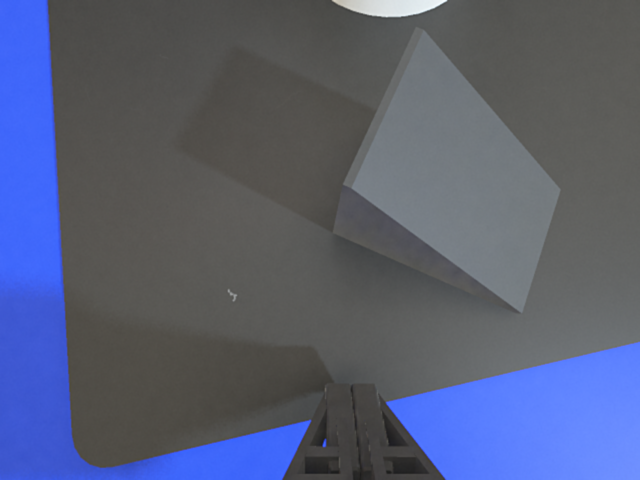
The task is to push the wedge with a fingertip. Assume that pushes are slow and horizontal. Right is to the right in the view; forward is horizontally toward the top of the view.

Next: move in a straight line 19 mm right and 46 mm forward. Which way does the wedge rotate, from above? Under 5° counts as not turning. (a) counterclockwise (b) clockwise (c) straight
c

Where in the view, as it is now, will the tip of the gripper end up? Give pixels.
(409, 233)
